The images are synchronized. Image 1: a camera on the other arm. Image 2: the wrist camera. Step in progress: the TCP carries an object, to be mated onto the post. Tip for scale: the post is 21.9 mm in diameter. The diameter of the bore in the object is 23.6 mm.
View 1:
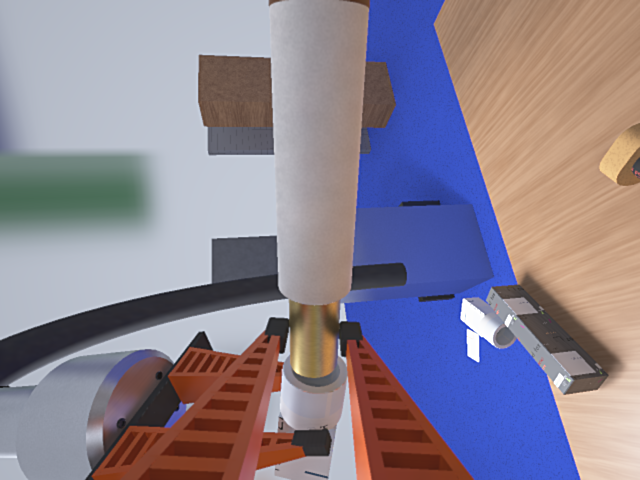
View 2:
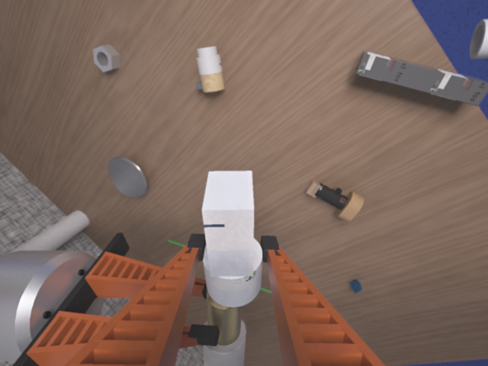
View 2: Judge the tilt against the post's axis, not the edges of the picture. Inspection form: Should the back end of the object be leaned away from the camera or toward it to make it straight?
The back end should be leaned 4° away from the camera.
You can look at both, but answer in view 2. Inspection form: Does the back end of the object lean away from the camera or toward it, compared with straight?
The back end leans 4° toward the camera.
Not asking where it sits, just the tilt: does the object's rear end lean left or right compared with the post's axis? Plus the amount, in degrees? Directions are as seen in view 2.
Left, 3°
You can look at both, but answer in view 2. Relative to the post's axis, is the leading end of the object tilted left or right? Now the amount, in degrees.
Right, 3°
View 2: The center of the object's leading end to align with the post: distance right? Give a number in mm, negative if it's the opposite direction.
-5
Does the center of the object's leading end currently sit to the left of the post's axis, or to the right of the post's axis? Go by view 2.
Right
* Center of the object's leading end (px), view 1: (315, 368)
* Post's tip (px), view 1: (313, 362)
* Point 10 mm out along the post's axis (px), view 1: (313, 379)
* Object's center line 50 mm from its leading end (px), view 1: (307, 441)
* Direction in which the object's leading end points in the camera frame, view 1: [0.10, -0.92, -0.37]
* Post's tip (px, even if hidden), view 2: (224, 290)
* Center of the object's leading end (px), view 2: (233, 281)
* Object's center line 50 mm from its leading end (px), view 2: (230, 217)
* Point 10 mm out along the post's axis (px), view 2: (225, 279)
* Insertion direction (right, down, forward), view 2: [-0.04, 0.85, 0.52]
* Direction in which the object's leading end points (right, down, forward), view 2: [0.01, 0.82, 0.58]
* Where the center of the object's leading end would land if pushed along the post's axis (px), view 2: (233, 290)
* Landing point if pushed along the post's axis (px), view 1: (315, 355)
